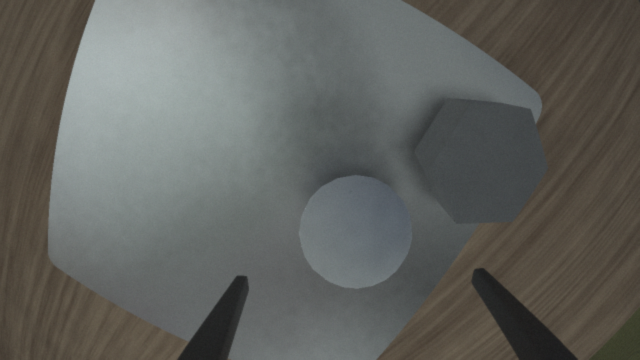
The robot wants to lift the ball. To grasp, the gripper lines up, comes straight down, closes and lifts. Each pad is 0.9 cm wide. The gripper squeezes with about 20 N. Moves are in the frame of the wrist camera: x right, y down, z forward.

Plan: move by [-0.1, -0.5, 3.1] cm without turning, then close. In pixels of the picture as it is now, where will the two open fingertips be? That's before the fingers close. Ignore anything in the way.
[258, 255] and [446, 251]

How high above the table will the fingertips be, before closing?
5.8 cm

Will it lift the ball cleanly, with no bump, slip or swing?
No.
